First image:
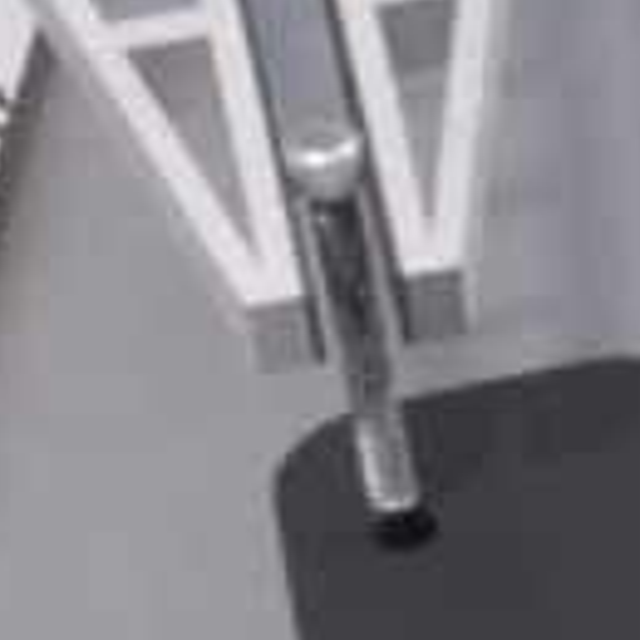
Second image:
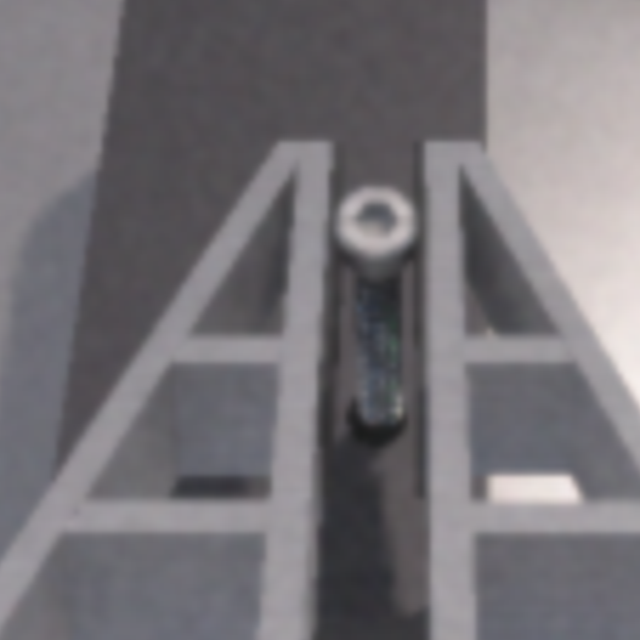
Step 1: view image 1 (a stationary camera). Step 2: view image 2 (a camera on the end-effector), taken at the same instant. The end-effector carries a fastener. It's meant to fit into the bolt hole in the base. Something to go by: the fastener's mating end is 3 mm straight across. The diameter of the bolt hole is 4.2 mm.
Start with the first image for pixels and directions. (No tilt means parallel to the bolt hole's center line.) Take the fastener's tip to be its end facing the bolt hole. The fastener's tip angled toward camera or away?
toward

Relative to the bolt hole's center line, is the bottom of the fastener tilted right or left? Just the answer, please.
left

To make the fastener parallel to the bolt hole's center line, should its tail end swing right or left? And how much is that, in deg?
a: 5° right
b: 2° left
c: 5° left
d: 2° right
b
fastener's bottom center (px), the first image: (393, 498)
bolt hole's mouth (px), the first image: (404, 530)
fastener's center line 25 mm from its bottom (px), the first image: (320, 141)
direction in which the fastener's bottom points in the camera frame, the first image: [0.05, 0.77, 0.64]
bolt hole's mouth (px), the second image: (376, 418)
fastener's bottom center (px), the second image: (380, 405)
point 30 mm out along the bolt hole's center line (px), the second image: (391, 166)
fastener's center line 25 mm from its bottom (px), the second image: (376, 222)
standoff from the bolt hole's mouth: 2.4 mm
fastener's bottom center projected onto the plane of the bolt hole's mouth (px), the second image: (379, 423)
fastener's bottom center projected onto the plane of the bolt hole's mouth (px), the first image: (400, 528)

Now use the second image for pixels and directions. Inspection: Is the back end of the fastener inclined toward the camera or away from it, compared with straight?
The back end is inclined 4° toward the camera.

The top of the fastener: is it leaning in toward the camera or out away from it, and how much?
In toward the camera, 4 degrees
